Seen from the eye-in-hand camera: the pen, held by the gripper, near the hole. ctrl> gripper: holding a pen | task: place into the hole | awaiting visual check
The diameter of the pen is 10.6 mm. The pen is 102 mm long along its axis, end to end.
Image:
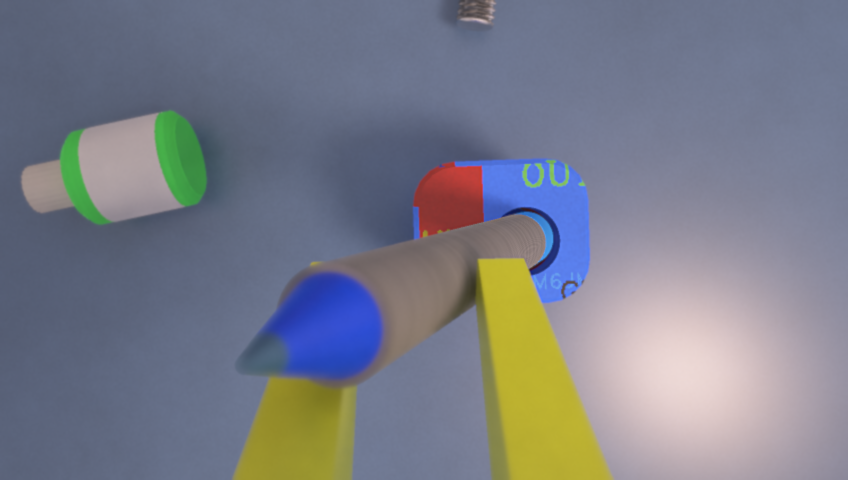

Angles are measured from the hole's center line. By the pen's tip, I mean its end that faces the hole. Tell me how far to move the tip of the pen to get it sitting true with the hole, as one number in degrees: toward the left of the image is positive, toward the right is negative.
19°
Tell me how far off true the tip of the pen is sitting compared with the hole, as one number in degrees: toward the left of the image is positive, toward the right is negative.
-19°
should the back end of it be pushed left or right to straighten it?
right
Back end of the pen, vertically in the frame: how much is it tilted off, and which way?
3°, down
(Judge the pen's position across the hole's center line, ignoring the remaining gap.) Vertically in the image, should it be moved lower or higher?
Lower
